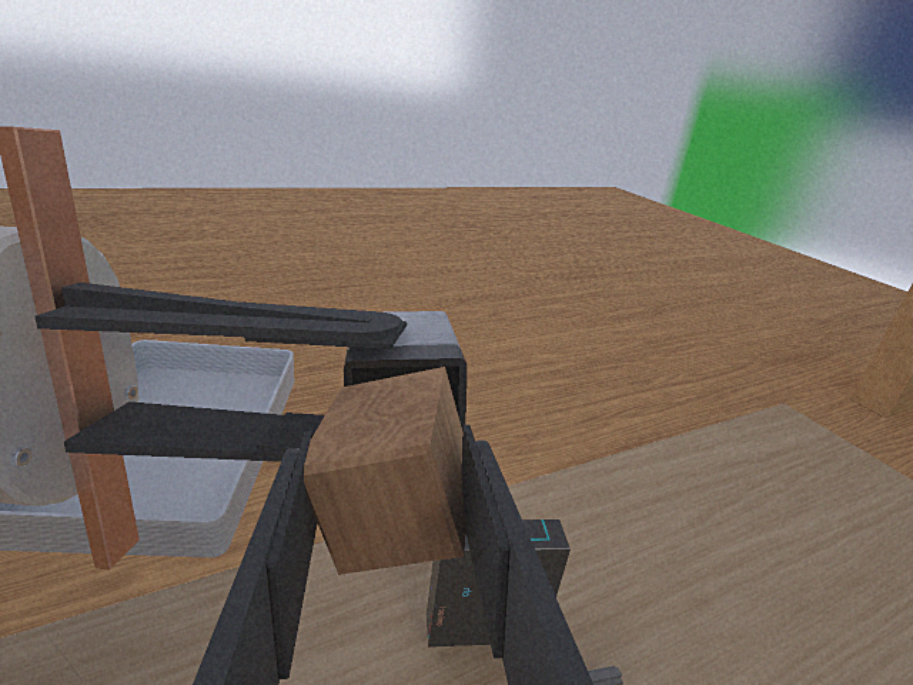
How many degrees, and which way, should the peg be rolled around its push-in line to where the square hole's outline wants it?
15° clockwise.

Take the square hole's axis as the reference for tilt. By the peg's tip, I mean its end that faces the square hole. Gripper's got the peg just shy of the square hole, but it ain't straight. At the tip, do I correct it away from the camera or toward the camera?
Away

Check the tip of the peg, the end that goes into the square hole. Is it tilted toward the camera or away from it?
Toward the camera

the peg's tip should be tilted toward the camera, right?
no

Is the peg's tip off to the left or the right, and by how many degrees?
The right, 11°

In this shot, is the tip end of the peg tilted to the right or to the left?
It's tilted to the right.

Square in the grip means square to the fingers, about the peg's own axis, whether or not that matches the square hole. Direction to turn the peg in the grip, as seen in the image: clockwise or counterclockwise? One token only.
clockwise
